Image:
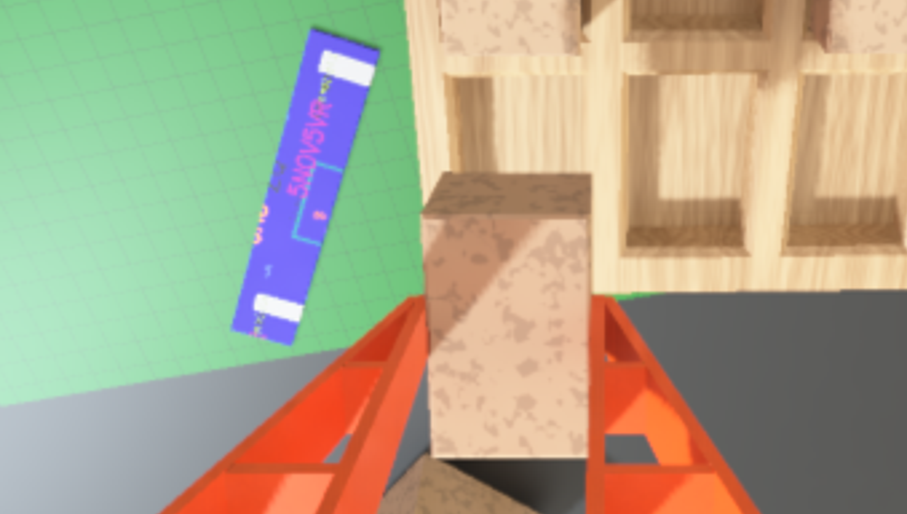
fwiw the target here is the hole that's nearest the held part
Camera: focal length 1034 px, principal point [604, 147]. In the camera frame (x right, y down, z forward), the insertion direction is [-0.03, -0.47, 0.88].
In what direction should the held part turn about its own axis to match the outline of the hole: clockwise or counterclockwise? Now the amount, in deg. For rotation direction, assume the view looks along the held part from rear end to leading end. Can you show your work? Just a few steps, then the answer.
Across its leading end, its midline runs from [451, 283] to [589, 283]
Matched to the hole, that would run from [451, 283] to [589, 283]
So it's rolled about 0°
So: 0 deg
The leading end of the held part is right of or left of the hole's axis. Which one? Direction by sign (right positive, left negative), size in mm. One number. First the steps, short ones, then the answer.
Leading end at [520, 283], hole at [520, 170]
Gap along the axis ≈ 48.5 mm
Pushed straight in, it lands at [529, 171]
Its miss has a component of 8.1 px right
Scale that way ≈ 3.98 px/mm
Offset = 8.1 / 3.98 = 2.0 mm
So: 2.0
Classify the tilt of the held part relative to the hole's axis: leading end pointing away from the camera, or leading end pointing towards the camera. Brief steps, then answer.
If it were straight, the held part would be seen about 35° from end-on
It's seen about 23° from end-on
Its rear end leans 35 - 23 = 12° towards the camera, so its leading end points away from the camera
So: Away
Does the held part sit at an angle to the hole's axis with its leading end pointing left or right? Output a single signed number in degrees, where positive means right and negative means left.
3
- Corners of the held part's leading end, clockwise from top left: [447, 174], [588, 174], [589, 385], [456, 385]
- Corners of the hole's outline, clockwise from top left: [451, 79], [582, 78], [584, 252], [464, 254]
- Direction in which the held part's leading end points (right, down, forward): [0.00, -0.26, 0.96]
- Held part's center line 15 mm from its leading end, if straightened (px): [517, 327]
